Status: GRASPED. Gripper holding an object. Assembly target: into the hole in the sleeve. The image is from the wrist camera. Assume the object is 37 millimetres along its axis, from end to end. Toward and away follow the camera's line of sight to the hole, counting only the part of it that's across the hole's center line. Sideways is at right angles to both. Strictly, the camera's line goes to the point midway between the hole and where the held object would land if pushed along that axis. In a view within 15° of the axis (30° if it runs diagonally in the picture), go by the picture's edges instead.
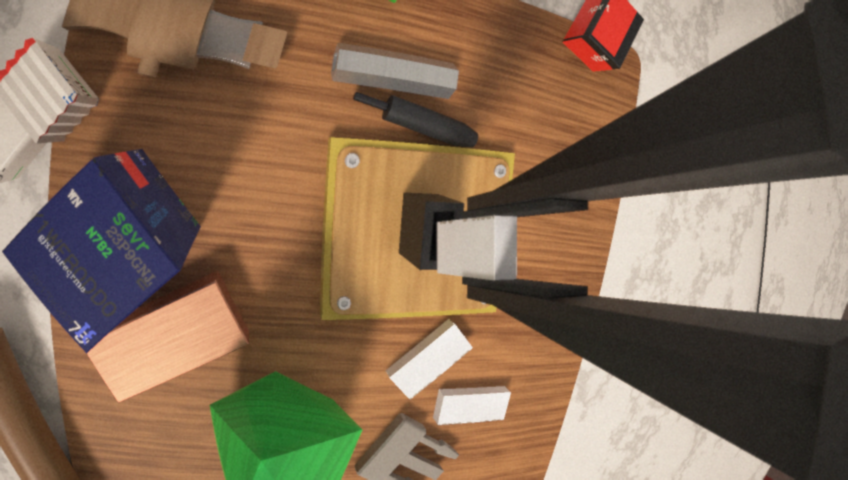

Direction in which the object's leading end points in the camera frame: [-0.36, 0.01, 0.93]
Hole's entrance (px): [442, 236]
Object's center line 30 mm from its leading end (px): [492, 247]

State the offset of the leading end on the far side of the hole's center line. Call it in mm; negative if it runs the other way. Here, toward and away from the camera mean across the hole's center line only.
-3.2

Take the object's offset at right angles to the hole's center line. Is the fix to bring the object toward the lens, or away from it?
Away from the lens, 3.2 mm.
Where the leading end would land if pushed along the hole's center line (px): [432, 239]

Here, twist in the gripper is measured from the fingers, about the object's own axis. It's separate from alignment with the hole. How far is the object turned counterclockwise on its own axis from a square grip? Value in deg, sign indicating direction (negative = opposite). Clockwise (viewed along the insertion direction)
0

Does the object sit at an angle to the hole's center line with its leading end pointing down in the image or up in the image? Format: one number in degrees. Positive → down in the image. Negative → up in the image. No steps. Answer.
12

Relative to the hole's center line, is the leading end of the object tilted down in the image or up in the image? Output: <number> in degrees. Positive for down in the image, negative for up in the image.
12
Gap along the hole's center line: 12.9 mm
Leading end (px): [446, 247]
